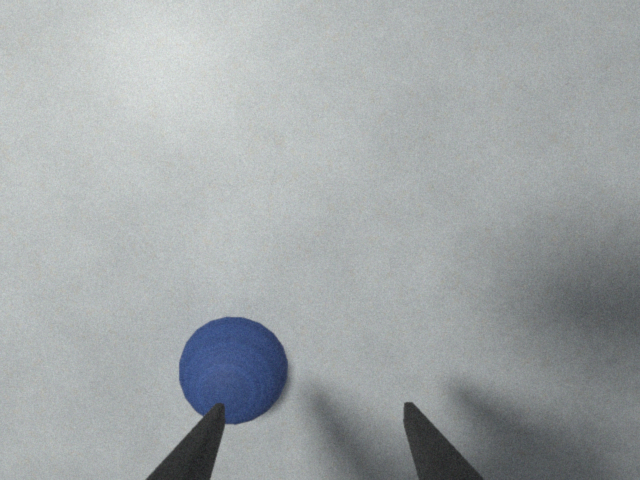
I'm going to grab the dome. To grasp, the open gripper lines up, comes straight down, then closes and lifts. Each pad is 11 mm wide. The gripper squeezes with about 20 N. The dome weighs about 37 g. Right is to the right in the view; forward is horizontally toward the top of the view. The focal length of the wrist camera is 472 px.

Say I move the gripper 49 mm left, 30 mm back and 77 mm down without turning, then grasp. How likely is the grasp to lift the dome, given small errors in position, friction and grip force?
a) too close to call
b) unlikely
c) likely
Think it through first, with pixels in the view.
Open fingertips: (165, 386) and (289, 385)
Their height above the table: 8 mm
Way in: clear.
The fingers overlap it by 23 mm from their tips.
Width at the pads: 58 mm
Once gripped, the pads press on it about 15° from head-on.
Weight: about 37 g
Center of mass: (231, 377), 8 mm horizontally from the middle of where it's gripped
The pads can hold that.
Answer: c

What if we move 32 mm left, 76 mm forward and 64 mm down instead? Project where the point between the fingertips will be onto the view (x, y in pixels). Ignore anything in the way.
(249, 201)

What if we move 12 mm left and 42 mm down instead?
(288, 364)

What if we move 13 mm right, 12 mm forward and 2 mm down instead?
(347, 383)

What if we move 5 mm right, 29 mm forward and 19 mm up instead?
(327, 366)

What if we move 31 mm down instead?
(314, 375)

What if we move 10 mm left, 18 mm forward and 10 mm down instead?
(290, 360)

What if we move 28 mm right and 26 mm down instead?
(376, 380)
